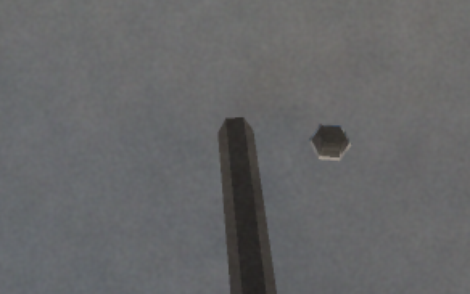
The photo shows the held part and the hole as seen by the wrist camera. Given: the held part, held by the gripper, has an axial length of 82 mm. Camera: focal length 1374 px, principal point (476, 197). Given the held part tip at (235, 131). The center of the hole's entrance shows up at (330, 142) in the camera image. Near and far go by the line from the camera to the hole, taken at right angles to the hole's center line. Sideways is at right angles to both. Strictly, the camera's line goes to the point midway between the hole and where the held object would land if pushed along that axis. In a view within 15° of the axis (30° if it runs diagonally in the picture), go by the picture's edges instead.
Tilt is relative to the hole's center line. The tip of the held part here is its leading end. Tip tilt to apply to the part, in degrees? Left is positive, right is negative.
-11°
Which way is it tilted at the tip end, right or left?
left
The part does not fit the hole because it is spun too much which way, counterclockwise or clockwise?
counterclockwise
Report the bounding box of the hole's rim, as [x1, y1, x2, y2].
[312, 126, 347, 158]
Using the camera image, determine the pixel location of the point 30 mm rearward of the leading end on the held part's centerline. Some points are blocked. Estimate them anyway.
(248, 247)
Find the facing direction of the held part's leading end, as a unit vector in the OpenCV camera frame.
[-0.20, -0.41, 0.89]
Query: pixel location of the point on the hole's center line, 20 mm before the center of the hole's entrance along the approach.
(310, 212)
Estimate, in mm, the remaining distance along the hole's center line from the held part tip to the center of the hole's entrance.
4 mm
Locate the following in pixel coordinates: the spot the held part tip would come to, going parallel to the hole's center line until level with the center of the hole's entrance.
(241, 118)
